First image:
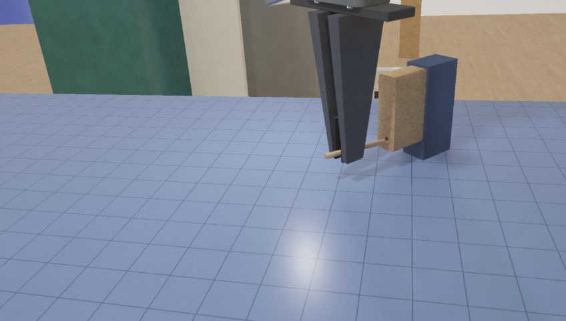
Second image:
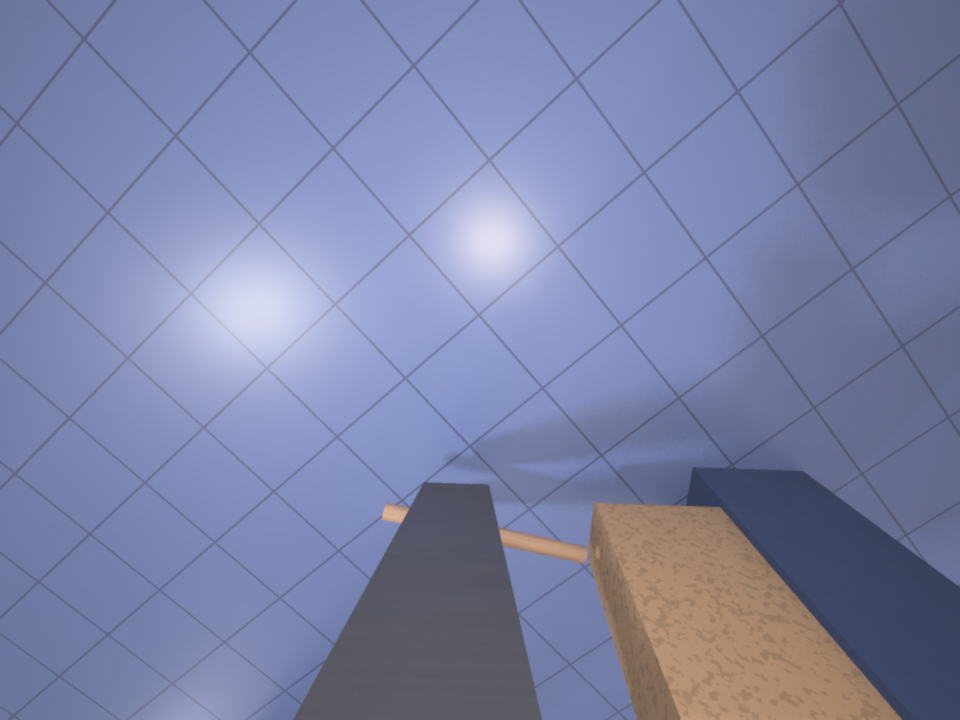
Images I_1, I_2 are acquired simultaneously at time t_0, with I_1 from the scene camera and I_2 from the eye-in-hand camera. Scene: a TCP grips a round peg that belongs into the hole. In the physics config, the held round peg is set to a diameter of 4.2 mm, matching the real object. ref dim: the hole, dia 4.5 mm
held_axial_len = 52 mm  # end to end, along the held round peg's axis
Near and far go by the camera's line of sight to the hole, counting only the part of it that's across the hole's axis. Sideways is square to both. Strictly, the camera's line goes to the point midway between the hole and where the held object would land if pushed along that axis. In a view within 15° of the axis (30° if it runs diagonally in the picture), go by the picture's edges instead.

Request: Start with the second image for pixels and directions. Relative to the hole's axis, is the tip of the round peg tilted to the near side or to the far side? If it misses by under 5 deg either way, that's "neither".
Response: Far side

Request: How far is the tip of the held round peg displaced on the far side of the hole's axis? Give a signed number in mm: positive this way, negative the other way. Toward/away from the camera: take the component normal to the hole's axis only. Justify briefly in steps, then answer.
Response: The second image: tip at x=584, y=555, hole at x=597, y=553
The first image: tip at x=384, y=141, hole at x=386, y=139
Let g be the gap along the axis, d the offset away from the second image's camera, and s the offset downward in the second image
s ≈ 0.5 mm
In the second image it looks 3.3 mm out along the axis: 0.97 g + 0.23 d = 3.3
In the first image it looks 0.7 mm across the axis (down is positive): 1.0 d - 0.09 s = 0.7
Solving: g = 3.2 mm, d = 0.7 mm
Answer: 0.7

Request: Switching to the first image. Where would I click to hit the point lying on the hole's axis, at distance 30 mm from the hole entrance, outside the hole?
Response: x=358, y=150

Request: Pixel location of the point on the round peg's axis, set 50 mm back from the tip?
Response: x=327, y=155

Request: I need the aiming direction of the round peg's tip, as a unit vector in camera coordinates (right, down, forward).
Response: [0.92, -0.23, 0.33]

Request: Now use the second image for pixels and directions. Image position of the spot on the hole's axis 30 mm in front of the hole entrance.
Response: x=480, y=549

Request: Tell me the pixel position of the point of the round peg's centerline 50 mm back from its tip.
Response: x=392, y=512

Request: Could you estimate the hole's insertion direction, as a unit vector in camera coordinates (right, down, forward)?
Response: [1.00, 0.04, 0.00]

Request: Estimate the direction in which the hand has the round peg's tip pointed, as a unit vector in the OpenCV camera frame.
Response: [0.97, 0.23, 0.04]

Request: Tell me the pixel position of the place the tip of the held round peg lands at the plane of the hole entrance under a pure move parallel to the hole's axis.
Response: x=597, y=555

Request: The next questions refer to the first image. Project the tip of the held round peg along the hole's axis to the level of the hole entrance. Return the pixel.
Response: x=387, y=140
